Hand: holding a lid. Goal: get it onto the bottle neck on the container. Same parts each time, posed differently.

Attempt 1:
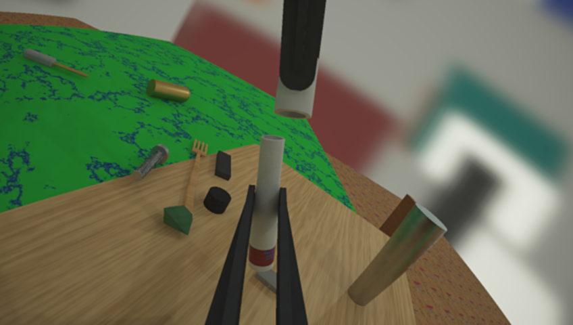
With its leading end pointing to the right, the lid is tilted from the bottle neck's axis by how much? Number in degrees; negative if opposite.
-2

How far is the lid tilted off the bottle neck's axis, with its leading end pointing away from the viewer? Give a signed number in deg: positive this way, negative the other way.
-18

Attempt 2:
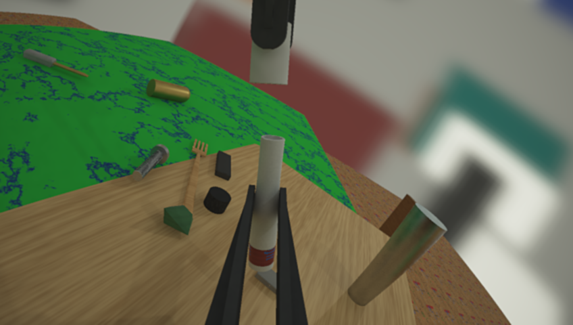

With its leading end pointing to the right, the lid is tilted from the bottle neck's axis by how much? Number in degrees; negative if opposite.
3

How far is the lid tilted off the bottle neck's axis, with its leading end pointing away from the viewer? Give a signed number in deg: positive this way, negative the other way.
0

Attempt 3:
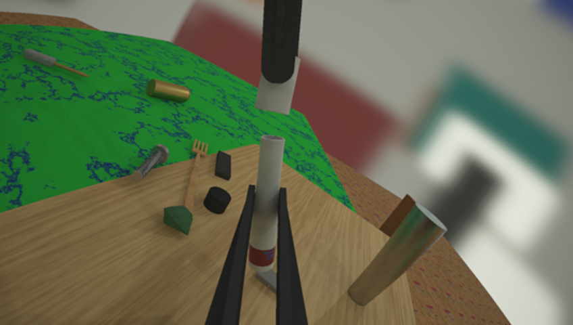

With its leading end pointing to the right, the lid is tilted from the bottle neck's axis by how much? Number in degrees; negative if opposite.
-6

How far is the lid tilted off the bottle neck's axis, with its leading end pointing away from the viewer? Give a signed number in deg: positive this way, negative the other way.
-6

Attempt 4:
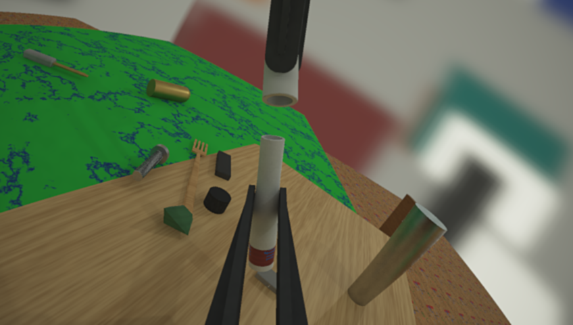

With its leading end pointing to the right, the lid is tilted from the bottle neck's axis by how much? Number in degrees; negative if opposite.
4

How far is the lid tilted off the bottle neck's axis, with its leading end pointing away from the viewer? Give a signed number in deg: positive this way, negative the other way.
-26

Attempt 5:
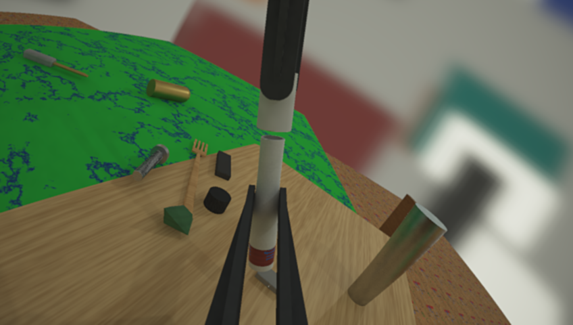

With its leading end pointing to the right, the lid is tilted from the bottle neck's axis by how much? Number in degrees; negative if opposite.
0

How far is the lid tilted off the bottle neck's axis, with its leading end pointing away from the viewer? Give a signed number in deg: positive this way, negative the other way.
0

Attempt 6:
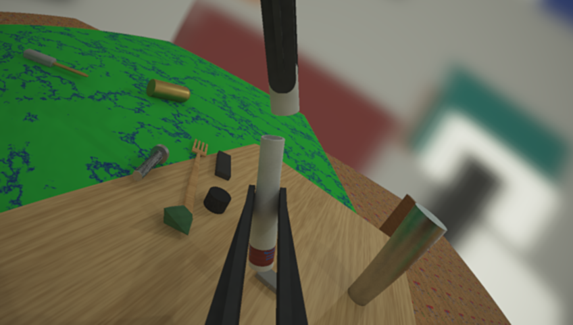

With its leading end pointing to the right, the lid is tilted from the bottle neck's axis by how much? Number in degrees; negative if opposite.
10

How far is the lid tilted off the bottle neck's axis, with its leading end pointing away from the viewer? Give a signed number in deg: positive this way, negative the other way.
16

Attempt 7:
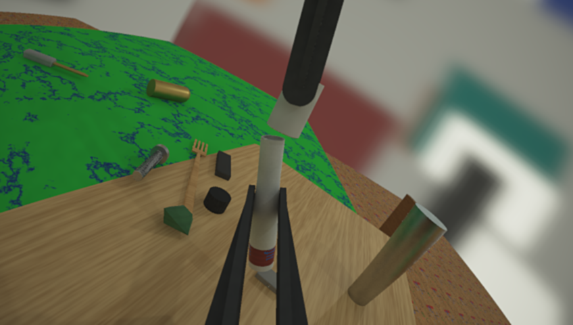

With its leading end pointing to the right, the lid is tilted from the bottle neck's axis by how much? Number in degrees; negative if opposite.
-19

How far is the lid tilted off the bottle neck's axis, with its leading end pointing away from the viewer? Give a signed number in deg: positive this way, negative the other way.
1

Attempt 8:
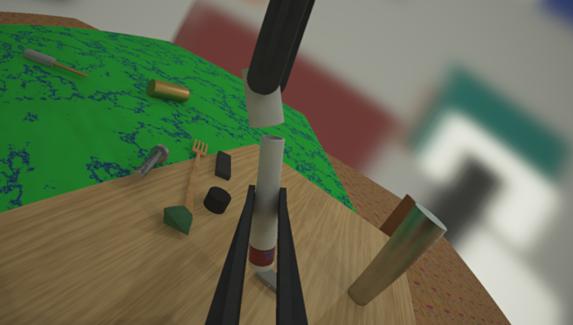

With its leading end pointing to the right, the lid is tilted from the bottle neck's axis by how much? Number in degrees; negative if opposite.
13

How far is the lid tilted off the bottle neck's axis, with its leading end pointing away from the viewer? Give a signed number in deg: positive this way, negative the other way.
1
